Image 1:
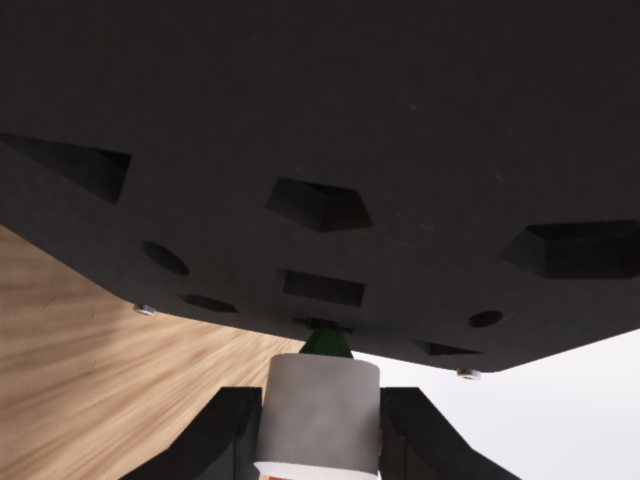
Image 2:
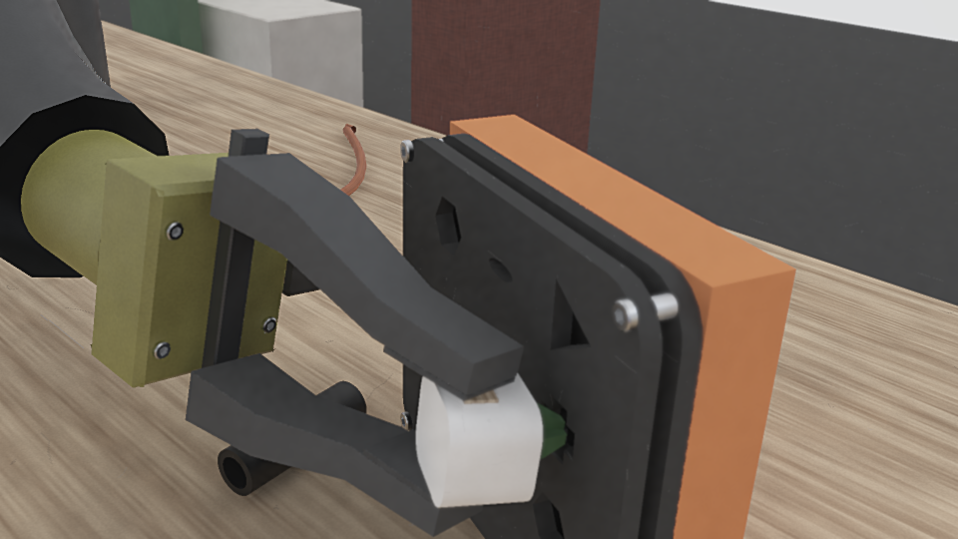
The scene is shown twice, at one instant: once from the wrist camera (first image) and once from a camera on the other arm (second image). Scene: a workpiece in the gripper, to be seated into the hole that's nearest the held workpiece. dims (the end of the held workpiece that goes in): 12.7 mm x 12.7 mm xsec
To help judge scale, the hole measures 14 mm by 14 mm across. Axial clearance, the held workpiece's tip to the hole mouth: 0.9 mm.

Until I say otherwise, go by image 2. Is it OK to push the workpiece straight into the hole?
No. Swing the workpiece's back end 11° toward the bottom of the picture and 5° nearer to the camera, pivoting on its leading end. Shift the workpiece 0.5 mm toward the top of the picture and 3.5 mm further from the camera. Then push it straight in.
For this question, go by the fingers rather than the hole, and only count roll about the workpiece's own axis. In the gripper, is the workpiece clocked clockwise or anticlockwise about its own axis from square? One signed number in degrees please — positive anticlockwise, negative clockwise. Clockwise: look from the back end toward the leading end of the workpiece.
-1
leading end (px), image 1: [328, 333]
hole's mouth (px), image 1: [321, 326]
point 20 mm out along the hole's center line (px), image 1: [303, 415]
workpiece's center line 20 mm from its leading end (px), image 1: [320, 421]
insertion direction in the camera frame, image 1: [0.19, -0.91, 0.38]
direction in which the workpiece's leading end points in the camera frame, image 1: [0.09, -0.83, 0.56]
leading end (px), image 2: [560, 431]
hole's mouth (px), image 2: [556, 430]
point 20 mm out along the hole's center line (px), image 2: [480, 450]
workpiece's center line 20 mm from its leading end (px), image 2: [477, 435]
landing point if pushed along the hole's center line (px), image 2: [563, 430]
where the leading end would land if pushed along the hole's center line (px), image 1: [328, 330]
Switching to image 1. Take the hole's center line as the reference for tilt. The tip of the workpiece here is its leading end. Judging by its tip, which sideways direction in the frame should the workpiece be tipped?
Right
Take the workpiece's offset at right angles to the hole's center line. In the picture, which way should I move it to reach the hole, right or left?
left
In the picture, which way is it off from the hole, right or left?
right
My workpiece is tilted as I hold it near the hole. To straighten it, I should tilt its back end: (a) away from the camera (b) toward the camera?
a
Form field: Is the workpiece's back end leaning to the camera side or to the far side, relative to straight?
The back end leans 11° to the camera side.
